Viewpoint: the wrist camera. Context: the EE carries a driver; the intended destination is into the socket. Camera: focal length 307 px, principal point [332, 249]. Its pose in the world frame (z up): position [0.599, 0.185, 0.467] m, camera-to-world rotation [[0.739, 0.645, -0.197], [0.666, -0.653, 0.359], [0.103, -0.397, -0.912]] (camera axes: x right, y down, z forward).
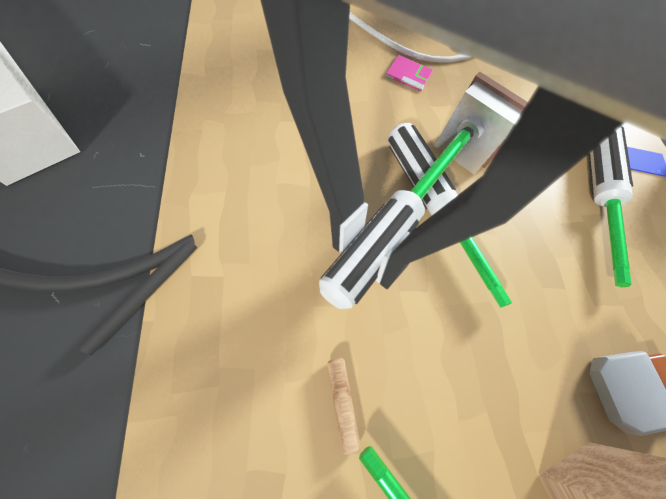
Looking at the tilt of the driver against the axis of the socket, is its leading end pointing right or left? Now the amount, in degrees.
4° left
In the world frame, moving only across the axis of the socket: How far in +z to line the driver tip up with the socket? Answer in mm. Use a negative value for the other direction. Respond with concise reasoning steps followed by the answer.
Move right ≈ 0.1 mm, along [0.99, 0.00, -0.16]
Move away from the camera ≈ 1.4 mm, along [-0.16, 0.00, -0.99]
z: 0.1 × -0.16 + 1.4 × -0.99 = -1.4 mm
Answer: -1.4
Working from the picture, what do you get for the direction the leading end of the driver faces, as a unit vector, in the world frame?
[-0.07, 1.00, 0.02]
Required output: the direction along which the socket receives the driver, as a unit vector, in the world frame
[0.00, 1.00, 0.00]
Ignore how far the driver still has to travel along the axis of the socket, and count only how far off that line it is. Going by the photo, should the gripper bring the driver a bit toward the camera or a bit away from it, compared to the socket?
A bit away from the camera, 1.4 mm.
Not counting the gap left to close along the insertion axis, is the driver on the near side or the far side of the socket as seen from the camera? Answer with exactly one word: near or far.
near
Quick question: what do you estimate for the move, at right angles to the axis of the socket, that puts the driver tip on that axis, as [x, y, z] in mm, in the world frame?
[-0.1, 0.0, -1.4]
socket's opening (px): [467, 132]
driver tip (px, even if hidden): [465, 134]
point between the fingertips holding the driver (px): [369, 256]
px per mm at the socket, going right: 1.8
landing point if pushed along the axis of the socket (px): [469, 130]
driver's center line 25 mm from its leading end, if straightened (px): [440, 159]
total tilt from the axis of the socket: 4°
